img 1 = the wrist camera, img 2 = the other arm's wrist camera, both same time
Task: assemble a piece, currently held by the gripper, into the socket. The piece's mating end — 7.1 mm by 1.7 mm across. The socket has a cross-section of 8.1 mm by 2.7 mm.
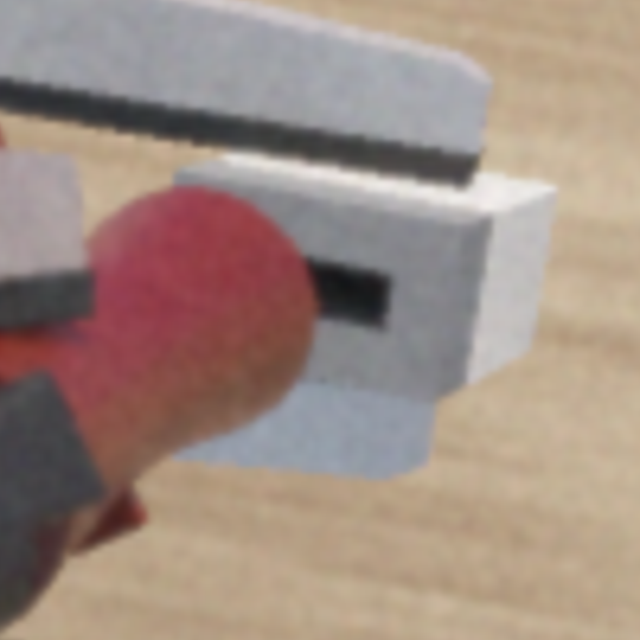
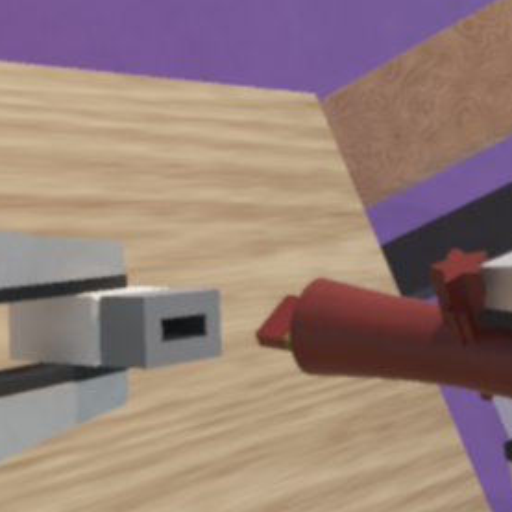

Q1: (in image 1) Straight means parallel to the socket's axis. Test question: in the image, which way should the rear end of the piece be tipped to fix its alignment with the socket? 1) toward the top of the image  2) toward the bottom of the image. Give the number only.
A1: 1
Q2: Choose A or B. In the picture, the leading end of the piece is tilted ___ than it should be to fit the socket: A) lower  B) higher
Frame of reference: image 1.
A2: B
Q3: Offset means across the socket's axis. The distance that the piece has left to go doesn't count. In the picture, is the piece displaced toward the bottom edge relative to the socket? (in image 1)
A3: No
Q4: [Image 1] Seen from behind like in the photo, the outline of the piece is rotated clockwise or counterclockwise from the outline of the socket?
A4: counterclockwise
